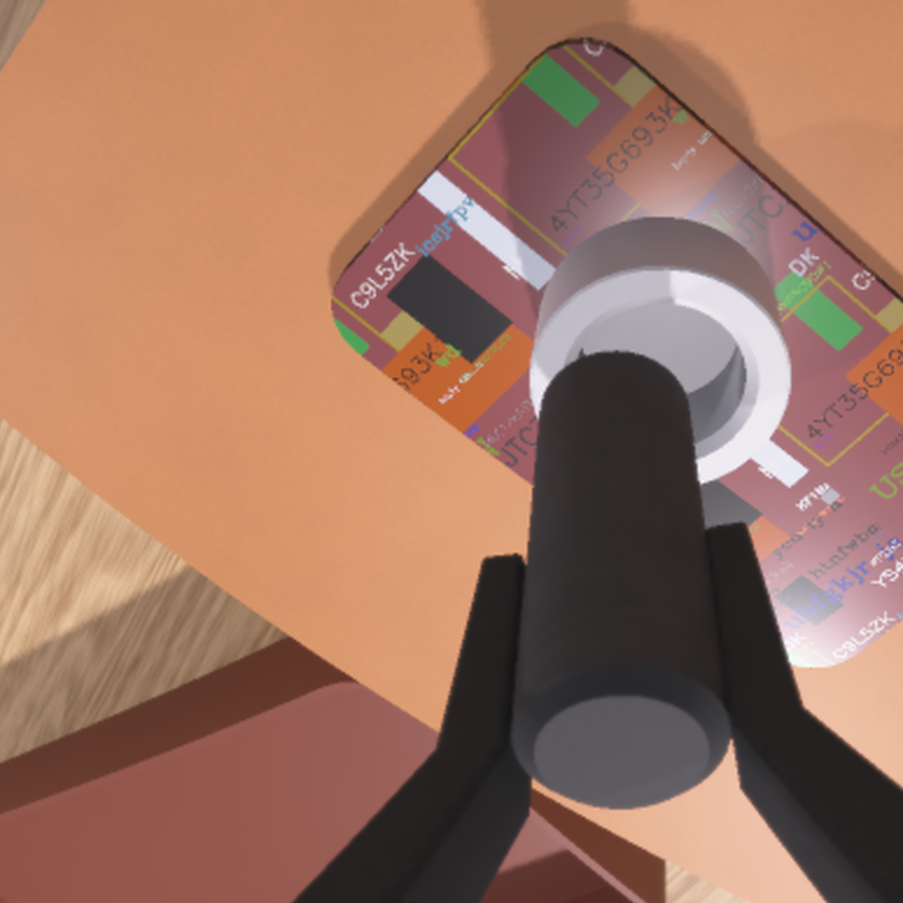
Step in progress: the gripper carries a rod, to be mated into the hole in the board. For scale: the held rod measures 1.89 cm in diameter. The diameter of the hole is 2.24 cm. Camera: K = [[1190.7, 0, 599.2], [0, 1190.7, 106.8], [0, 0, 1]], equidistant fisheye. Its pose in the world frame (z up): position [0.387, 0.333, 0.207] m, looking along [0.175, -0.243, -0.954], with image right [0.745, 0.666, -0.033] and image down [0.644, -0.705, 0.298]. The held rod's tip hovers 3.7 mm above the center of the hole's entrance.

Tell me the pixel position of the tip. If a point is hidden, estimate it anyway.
[614, 408]

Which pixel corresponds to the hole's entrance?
[660, 385]

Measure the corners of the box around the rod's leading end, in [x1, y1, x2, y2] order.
[555, 357, 672, 456]

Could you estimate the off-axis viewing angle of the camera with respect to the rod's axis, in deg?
31°

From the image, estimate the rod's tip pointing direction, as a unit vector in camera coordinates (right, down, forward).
[0.00, -0.28, 0.96]

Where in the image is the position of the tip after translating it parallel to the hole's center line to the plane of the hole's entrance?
[615, 393]

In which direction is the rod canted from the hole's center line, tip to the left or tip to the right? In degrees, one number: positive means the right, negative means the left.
-2

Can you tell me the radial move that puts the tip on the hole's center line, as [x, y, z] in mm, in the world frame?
[3.5, 4.9, 0.0]

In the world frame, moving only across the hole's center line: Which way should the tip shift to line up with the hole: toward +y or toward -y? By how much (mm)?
+y, 4.9 mm

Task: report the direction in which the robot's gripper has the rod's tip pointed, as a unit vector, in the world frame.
[-0.01, -0.04, -1.00]

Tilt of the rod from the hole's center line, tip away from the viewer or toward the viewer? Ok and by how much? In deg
Away, 1°

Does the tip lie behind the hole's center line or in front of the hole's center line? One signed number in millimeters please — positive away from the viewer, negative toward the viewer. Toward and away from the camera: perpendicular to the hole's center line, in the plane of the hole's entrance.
1.3

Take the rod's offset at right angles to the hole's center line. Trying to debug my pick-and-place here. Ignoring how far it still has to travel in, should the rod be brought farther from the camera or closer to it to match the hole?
Closer

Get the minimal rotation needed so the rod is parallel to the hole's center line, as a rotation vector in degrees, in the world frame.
[2, -1, 0]

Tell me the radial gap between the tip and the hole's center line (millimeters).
6.0 mm
